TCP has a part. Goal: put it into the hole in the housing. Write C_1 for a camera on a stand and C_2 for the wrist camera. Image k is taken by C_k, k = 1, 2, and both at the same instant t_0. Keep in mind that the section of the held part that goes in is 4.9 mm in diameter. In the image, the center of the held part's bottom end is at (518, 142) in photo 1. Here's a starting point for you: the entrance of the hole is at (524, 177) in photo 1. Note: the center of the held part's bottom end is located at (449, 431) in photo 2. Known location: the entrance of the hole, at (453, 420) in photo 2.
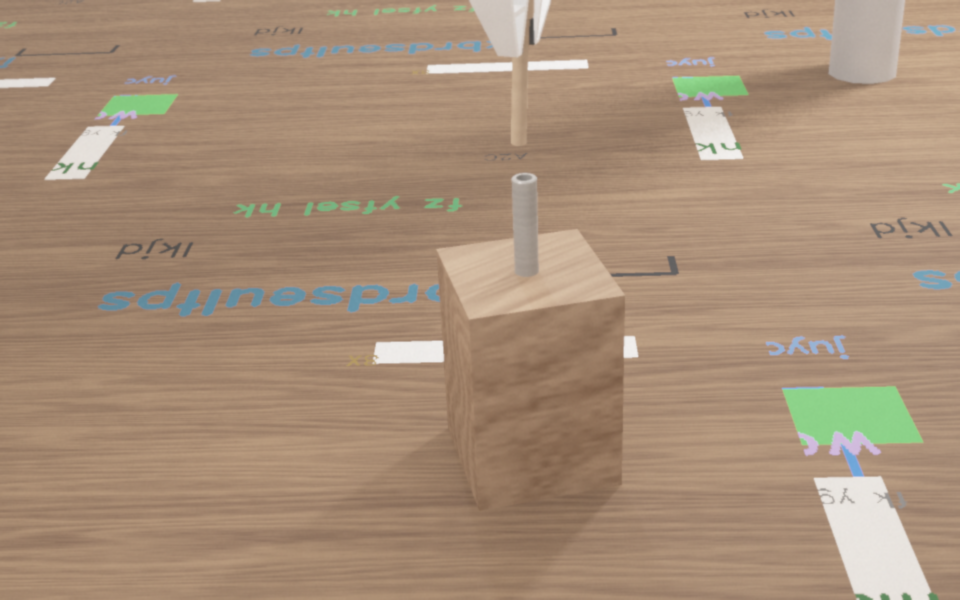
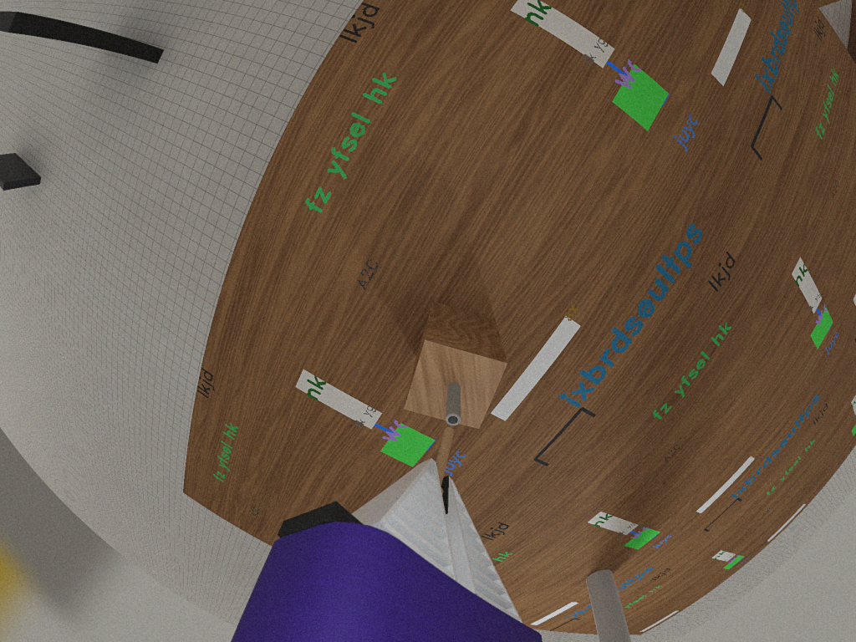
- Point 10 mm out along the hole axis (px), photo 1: (523, 148)
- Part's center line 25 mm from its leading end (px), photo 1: (520, 69)
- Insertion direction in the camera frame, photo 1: [0.04, 0.88, 0.48]
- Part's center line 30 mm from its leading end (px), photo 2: (439, 470)
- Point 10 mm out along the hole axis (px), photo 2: (452, 431)
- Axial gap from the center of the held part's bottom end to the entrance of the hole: 0.014 m
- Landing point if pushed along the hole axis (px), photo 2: (449, 415)
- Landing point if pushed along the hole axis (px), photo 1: (519, 181)
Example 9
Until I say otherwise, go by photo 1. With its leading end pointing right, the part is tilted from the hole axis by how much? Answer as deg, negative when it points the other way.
-2
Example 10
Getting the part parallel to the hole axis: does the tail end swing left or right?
Left
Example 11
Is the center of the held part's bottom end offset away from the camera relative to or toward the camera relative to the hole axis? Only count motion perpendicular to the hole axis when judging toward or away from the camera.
Toward
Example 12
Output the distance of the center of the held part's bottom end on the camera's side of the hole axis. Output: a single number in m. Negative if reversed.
0.003
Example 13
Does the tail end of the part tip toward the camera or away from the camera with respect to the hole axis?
Toward
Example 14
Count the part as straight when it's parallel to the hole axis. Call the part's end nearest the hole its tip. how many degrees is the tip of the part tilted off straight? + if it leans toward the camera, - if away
-6°
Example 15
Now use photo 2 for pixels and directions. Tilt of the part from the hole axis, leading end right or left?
Right
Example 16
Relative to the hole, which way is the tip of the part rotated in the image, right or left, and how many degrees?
Right, 7 degrees
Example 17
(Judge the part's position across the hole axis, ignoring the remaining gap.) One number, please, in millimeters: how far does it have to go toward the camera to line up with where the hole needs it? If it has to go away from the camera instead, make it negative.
-3 mm
